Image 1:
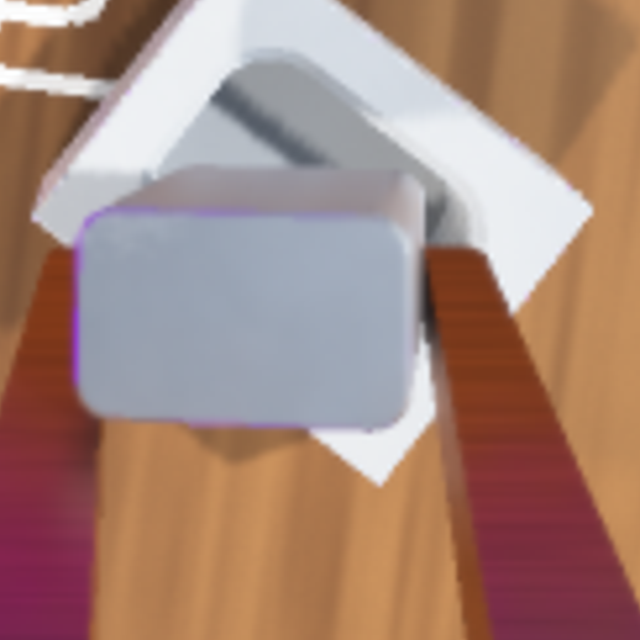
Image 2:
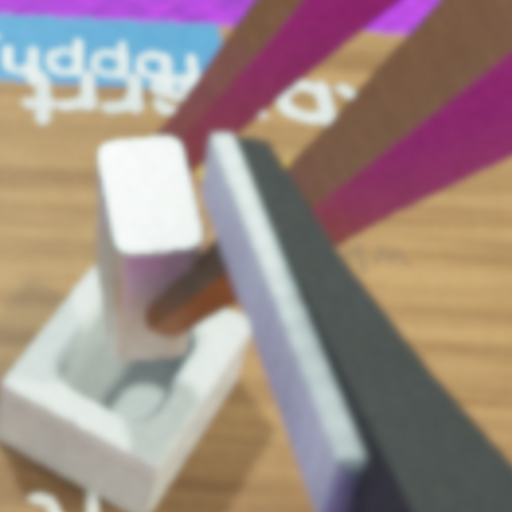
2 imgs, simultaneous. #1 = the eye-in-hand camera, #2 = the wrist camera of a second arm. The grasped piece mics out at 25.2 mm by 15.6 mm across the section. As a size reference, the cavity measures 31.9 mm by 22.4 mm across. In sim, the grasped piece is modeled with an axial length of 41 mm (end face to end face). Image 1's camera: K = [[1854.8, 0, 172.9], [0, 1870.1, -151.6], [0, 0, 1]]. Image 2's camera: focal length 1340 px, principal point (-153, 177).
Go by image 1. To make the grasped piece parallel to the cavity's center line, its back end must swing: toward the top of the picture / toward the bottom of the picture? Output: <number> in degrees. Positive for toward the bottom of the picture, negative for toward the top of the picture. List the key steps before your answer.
Tip at (293, 250)
30 mm back along its center line: (257, 296)
If it were straight, that would be at (317, 343)
The difference has a component of 44.8 px toward the top of the picture
At about 12.58 px/mm, that's 44.8 / 12.58 = 3.6 mm
Its back end leans asin(3.6 / 30) = 7° that way, so its tip points toward the bottom of the picture
Answer: 7

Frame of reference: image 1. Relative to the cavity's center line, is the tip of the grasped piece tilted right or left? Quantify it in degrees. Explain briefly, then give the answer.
Tip at (293, 250)
30 mm back along its center line: (257, 296)
If it were straight, that would be at (317, 343)
The difference has a component of 59.8 px left
At about 12.59 px/mm, that's 59.8 / 12.59 = 4.7 mm
Its back end leans asin(4.7 / 30) = 9° that way, so its tip points right
Answer: Right, 9 degrees

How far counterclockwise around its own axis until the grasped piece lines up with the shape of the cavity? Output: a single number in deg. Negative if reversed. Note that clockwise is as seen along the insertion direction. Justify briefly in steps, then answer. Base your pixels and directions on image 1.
Across its tip, its midline runs from (167, 246) to (421, 253)
Matched to the cavity, that would run from (194, 168) to (394, 333)
So it's rolled about 38° counterclockwise
Answer: -38
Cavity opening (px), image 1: (313, 214)
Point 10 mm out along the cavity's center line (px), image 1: (320, 236)
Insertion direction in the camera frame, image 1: [0.00, -0.03, 1.00]
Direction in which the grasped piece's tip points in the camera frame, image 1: [0.16, 0.09, 0.98]
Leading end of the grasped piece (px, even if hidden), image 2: (140, 306)
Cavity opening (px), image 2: (130, 351)
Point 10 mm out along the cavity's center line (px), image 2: (136, 322)
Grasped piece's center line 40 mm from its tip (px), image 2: (148, 196)
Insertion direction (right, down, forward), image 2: [0.02, 0.71, 0.70]
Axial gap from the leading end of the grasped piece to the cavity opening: 19.2 mm
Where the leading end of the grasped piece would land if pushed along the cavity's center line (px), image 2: (128, 363)
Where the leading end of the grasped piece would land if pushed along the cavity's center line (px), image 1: (281, 205)

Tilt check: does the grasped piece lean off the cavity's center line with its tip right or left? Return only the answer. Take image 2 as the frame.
Right

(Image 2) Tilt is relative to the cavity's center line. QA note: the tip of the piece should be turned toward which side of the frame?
Left
